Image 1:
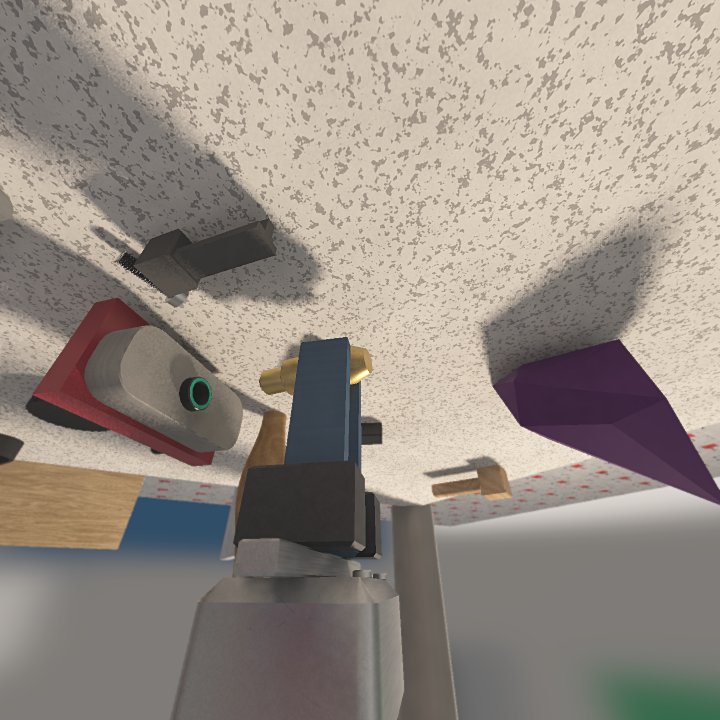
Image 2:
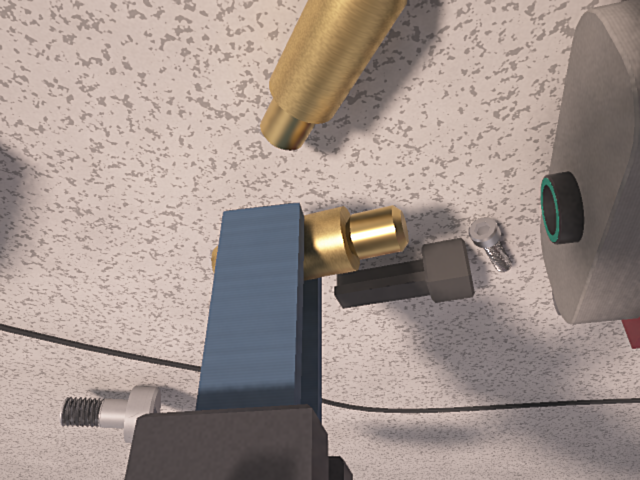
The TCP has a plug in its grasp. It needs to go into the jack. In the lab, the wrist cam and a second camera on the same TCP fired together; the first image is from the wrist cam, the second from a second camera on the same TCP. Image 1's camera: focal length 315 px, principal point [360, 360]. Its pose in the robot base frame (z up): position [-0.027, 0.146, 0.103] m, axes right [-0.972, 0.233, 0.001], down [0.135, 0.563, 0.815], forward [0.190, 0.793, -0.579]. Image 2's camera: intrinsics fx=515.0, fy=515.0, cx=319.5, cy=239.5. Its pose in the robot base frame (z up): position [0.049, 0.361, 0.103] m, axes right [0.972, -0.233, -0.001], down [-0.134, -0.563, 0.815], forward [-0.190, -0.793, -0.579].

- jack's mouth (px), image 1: [201, 393]
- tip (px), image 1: [264, 383]
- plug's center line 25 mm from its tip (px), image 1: [312, 372]
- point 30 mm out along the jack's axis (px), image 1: [257, 385]
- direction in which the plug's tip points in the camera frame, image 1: [-0.94, 0.21, 0.29]
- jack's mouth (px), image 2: [549, 210]
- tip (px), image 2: [404, 226]
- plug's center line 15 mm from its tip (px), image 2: [346, 239]
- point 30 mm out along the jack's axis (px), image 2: [418, 227]
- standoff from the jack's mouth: 33 mm
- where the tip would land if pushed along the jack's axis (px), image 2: [548, 206]
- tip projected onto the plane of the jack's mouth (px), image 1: [201, 391]
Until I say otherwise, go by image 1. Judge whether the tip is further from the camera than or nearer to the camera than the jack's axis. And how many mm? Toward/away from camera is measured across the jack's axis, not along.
1 mm further
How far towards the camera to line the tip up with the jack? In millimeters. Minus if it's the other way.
1
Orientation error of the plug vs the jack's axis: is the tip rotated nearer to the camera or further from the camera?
further
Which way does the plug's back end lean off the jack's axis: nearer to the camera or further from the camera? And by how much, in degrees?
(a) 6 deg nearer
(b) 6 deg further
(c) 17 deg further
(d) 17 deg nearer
a
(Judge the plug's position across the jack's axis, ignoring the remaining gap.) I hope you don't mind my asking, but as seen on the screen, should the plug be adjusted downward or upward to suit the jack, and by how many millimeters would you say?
Downward, 1 mm
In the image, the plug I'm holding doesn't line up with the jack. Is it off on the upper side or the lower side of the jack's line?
upper
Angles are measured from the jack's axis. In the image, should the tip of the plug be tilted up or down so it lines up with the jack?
up
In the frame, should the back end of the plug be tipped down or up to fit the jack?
down
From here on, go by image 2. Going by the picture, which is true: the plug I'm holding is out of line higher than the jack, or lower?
higher
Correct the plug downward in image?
Yes
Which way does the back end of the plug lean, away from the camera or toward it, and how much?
Away from the camera, 6 degrees.
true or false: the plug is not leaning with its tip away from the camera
true
